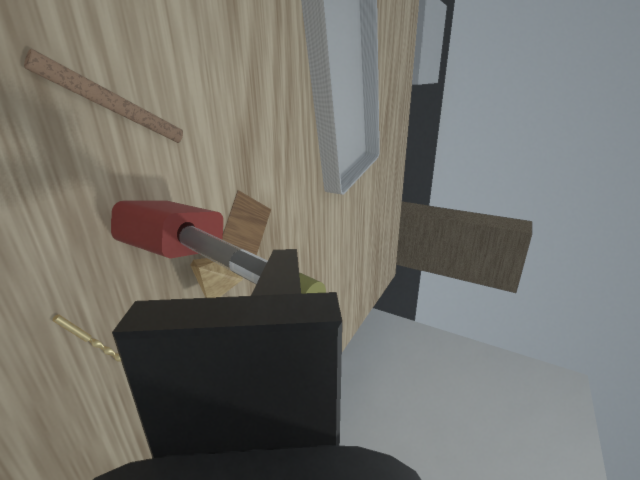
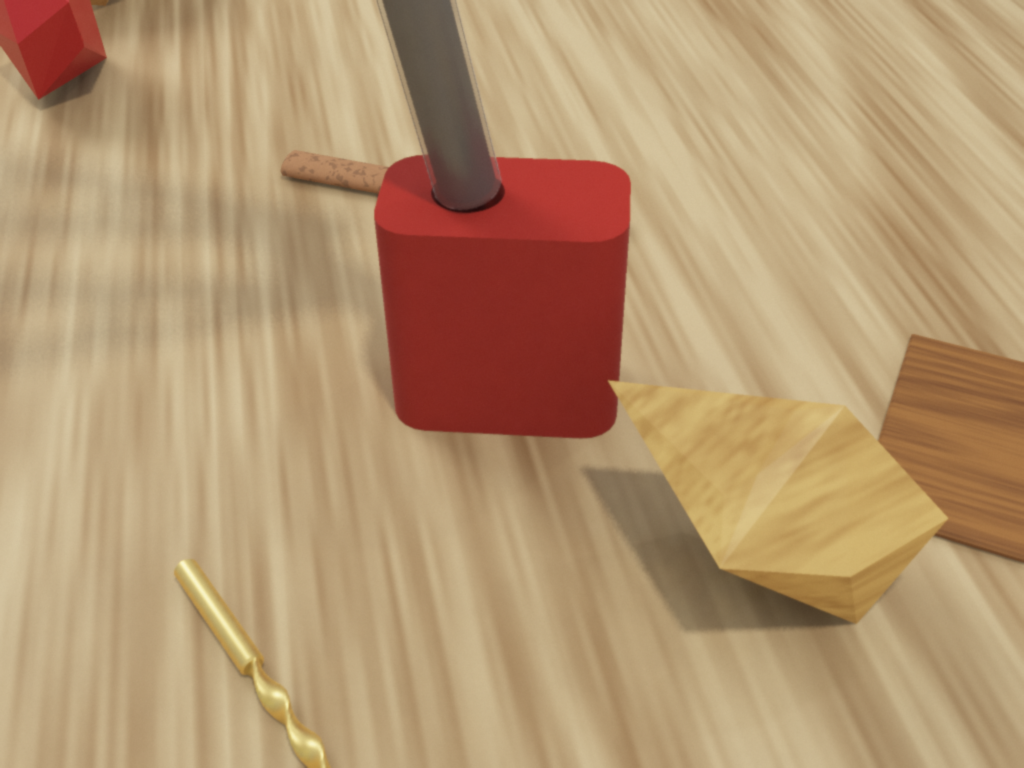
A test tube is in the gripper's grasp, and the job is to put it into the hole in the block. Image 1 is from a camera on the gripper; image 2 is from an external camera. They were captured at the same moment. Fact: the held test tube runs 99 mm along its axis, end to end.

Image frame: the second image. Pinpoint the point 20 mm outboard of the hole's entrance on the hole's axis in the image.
(463, 91)
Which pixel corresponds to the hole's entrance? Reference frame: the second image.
(468, 191)
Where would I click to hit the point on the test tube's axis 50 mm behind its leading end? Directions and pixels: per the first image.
(241, 262)
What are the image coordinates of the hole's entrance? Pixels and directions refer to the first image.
(186, 232)
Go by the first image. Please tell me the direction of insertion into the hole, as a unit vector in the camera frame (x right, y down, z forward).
[-0.87, -0.19, 0.46]
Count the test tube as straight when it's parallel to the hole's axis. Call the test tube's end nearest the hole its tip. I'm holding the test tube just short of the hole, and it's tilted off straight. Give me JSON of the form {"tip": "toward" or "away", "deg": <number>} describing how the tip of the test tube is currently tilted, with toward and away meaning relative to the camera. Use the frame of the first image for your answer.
{"tip": "away", "deg": 9}
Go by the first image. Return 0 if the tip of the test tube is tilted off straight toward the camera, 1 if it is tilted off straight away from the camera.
1
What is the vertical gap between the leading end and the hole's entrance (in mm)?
1 mm
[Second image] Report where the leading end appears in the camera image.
(469, 190)
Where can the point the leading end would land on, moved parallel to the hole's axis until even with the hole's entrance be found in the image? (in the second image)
(469, 196)
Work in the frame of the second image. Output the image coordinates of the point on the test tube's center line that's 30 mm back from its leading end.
(427, 40)
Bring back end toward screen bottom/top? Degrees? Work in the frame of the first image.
Toward screen top, 6°
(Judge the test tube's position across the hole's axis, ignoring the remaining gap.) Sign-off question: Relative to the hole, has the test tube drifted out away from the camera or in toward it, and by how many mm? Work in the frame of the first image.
Out away from the camera, 1 mm
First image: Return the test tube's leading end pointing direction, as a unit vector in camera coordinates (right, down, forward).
[-0.76, -0.26, 0.60]
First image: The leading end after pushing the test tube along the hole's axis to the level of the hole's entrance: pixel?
(187, 235)
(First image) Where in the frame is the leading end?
(188, 235)
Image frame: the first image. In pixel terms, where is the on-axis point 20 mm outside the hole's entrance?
(211, 239)
